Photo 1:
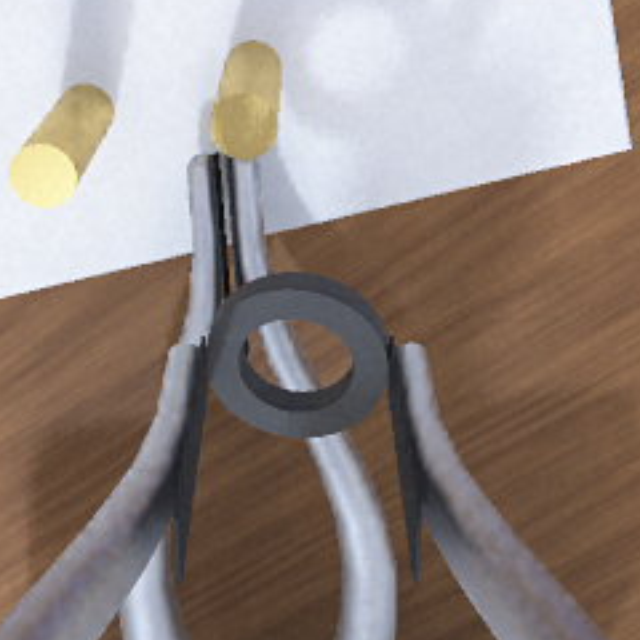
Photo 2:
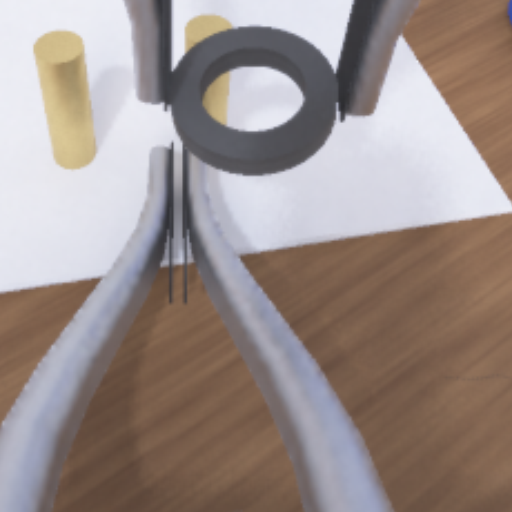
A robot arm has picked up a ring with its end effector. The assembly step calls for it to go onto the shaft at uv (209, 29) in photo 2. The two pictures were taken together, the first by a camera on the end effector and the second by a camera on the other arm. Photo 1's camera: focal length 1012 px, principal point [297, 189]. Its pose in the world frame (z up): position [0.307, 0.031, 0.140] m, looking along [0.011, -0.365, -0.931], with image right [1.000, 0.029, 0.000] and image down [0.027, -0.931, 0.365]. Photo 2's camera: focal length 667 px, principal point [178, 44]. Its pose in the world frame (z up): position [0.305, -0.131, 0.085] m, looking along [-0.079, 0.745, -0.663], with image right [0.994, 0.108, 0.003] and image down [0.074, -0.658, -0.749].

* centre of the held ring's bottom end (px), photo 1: [299, 346]
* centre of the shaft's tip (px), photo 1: [243, 126]
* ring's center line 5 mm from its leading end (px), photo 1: [295, 366]
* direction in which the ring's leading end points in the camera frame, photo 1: [0.10, -0.47, 0.88]
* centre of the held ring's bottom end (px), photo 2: [252, 105]
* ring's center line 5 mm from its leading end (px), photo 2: [252, 87]
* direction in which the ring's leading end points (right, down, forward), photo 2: [0.11, 0.67, 0.74]
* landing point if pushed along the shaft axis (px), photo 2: [248, 146]
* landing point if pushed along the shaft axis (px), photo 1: [299, 313]

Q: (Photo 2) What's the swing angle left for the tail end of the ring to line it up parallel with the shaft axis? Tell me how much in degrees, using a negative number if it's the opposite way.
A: -6

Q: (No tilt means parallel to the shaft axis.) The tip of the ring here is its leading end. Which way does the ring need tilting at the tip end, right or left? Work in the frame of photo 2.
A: Left

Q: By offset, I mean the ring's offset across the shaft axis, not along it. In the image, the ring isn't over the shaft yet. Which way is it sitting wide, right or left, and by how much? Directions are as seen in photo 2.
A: Right, 9.5 mm

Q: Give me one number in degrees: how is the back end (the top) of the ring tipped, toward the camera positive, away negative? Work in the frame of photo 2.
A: +7°

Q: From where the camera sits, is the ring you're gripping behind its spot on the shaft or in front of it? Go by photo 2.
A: In front

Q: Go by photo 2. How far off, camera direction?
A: 32.4 mm too close to the camera.

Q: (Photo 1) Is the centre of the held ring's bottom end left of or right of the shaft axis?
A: right
